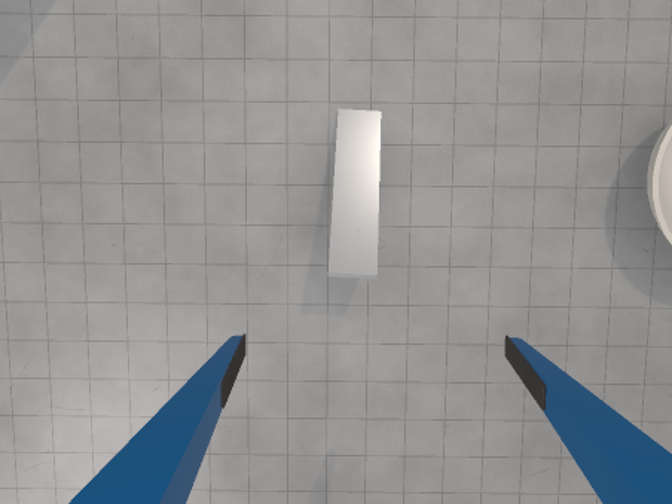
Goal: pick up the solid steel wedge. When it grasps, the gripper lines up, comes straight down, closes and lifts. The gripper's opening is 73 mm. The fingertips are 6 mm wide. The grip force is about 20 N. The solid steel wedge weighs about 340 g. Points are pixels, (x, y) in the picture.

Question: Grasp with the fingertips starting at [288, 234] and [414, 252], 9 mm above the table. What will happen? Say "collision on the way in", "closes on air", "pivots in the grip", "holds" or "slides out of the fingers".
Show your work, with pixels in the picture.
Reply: Way in: clear.
The fingers overlap it by 29 mm from their tips.
Width at the pads: 24 mm
Once gripped, the pads press on it about 5° from head-on.
Weight: about 340 g
Center of mass: [354, 207], 22 mm horizontally from the middle of where it's gripped
The pads can hold that.
Answer: holds
